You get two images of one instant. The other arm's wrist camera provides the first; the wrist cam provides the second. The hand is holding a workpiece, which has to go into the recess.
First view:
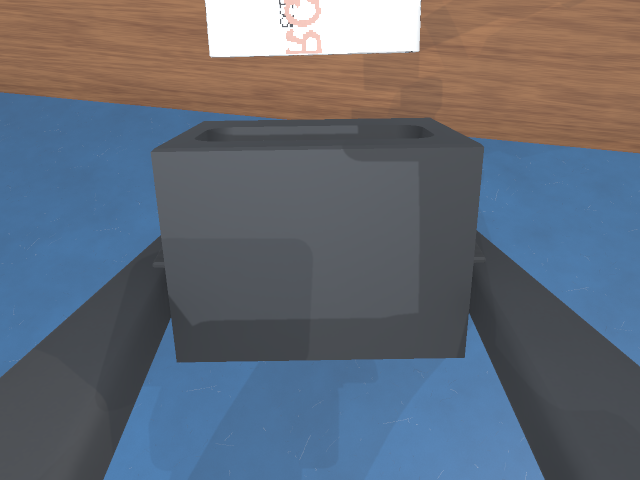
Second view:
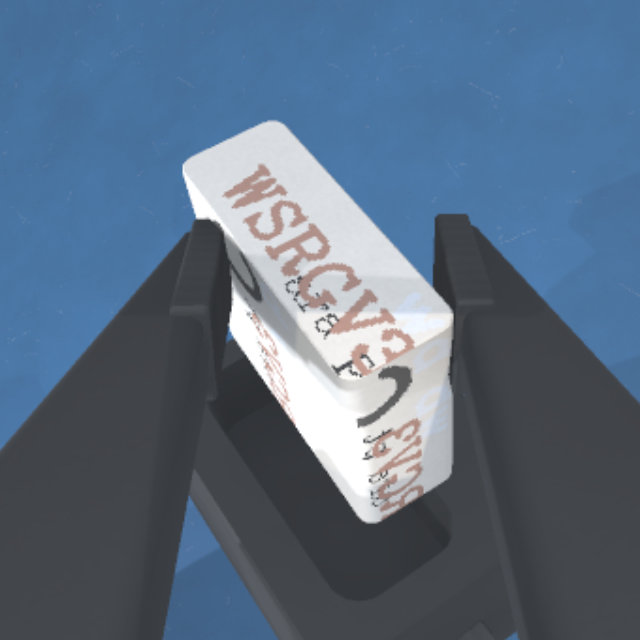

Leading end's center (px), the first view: [314, 54]
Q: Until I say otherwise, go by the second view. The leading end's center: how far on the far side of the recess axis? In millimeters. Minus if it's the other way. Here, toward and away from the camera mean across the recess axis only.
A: 1.5
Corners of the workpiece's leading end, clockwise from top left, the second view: [225, 326], [307, 282], [458, 472], [367, 530]
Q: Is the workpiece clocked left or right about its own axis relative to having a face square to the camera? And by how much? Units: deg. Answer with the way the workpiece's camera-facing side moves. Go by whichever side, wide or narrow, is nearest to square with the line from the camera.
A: 23° right
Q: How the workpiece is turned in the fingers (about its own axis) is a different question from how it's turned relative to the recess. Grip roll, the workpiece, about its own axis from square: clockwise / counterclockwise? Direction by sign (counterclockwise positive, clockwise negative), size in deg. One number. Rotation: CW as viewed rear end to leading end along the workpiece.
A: 31
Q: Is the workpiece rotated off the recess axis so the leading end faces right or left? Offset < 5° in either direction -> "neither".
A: neither
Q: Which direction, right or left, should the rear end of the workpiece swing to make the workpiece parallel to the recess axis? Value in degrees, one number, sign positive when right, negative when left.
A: 0
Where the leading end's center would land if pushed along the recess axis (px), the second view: [342, 443]
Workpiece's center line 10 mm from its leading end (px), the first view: [313, 10]
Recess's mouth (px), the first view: [314, 132]
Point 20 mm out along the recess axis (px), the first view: [313, 46]
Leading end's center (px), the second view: [334, 394]
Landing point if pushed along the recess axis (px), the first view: [316, 129]
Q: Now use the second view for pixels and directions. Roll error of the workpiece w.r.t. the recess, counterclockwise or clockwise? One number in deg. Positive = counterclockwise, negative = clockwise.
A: -2
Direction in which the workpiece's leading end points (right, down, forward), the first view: [0.02, 0.94, 0.33]
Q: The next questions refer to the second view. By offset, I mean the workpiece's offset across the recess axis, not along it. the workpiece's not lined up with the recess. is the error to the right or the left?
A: to the right
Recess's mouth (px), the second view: [322, 454]
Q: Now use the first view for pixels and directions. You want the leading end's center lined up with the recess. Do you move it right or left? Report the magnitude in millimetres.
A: 0.4 mm left
